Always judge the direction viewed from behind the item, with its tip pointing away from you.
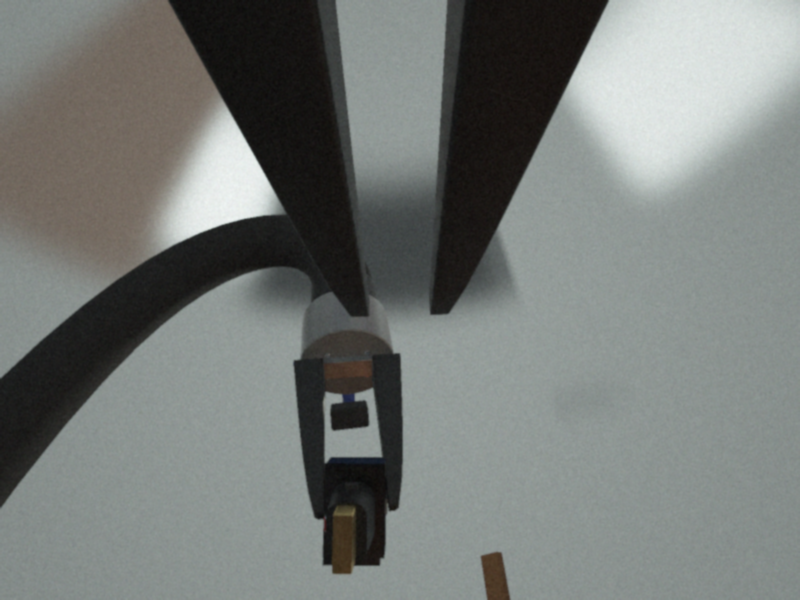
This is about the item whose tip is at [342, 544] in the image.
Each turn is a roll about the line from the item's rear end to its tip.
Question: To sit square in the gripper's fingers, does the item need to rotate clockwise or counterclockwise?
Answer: Clockwise

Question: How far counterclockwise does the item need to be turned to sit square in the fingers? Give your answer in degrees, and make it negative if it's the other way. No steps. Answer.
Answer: -4
